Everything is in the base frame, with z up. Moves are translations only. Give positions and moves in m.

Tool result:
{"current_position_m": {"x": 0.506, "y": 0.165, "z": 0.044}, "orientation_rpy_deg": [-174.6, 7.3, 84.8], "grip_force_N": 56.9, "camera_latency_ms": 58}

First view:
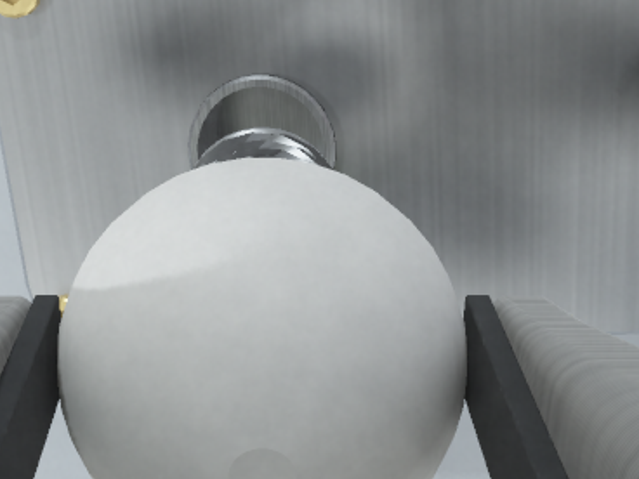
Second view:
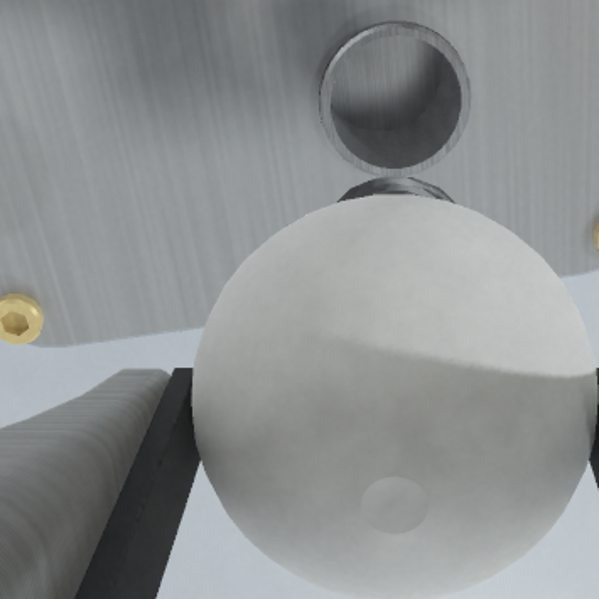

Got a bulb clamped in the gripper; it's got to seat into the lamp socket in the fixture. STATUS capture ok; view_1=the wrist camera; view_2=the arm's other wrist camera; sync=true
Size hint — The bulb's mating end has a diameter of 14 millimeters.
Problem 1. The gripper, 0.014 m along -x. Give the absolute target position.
{"x": 0.492, "y": 0.165, "z": 0.044}
